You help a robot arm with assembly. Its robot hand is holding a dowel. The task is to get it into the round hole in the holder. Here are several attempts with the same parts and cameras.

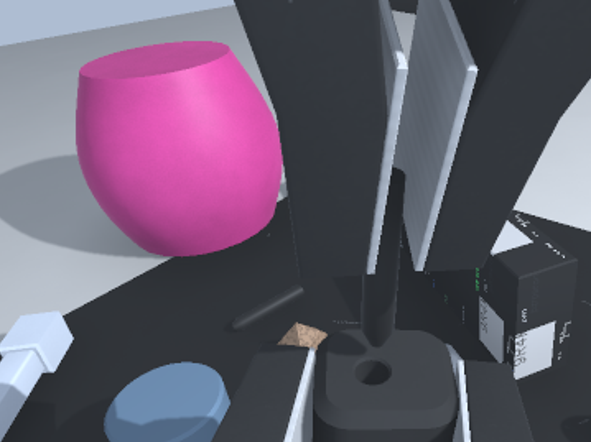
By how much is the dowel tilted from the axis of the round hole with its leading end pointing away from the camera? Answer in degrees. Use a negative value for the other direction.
2

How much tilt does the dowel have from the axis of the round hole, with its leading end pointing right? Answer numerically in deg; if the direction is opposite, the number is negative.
1

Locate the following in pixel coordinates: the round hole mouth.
[372, 370]

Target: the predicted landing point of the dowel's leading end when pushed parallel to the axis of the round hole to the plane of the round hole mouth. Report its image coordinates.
[375, 355]

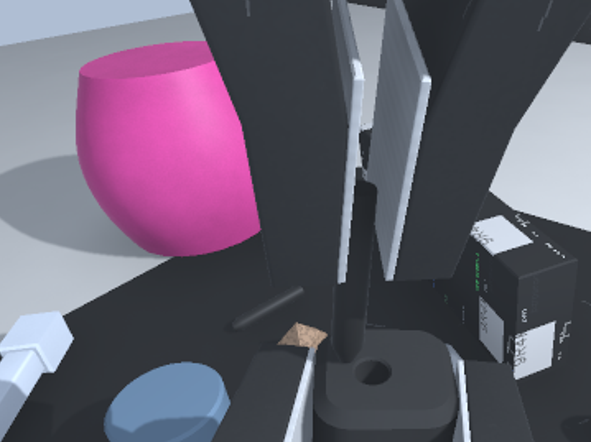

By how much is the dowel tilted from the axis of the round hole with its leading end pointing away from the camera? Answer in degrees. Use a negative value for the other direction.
-3

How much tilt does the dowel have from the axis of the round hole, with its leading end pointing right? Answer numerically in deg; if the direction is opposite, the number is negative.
-1

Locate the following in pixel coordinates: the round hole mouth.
[372, 370]

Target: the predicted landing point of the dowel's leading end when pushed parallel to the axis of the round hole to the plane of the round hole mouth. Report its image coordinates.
[346, 358]

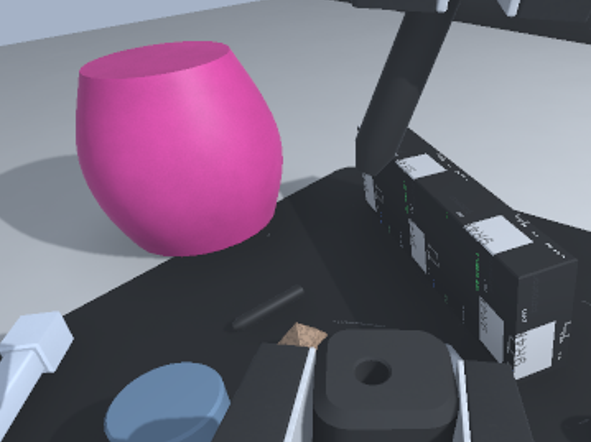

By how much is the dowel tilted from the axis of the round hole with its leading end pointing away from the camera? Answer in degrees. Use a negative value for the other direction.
-13

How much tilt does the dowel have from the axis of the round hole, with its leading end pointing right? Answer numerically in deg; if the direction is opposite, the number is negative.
-18

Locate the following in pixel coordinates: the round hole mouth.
[372, 370]

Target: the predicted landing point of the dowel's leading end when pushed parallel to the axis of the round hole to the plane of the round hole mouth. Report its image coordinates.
[353, 373]
